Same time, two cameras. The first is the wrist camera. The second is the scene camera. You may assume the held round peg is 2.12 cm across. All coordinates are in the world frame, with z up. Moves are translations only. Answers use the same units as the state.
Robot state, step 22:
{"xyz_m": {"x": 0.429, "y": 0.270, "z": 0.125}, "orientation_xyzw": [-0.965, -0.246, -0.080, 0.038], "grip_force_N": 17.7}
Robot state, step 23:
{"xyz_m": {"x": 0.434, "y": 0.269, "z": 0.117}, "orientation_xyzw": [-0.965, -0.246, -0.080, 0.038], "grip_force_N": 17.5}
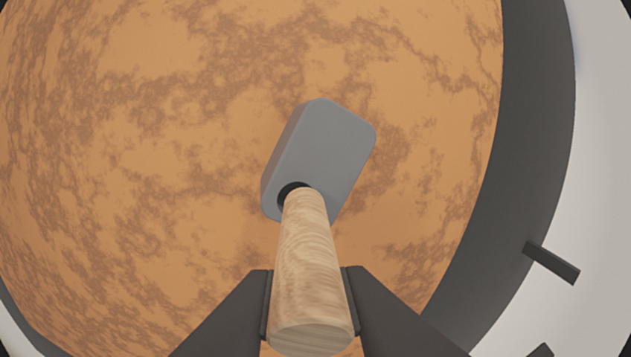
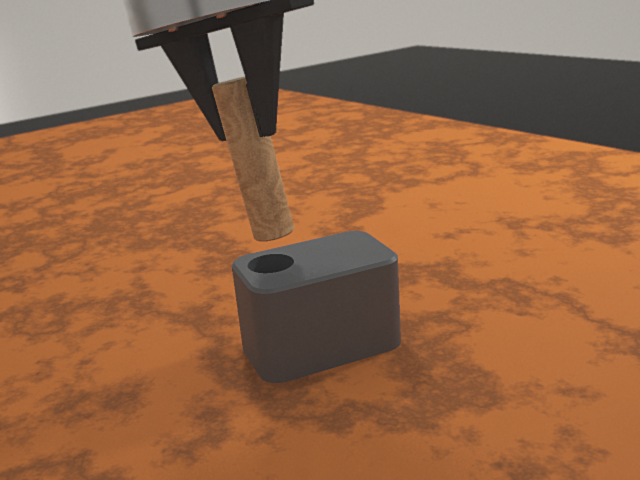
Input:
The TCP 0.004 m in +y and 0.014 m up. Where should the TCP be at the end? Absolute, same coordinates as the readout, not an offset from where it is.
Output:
{"x": 0.434, "y": 0.273, "z": 0.131}
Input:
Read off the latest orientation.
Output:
[-0.965, -0.246, -0.080, 0.038]
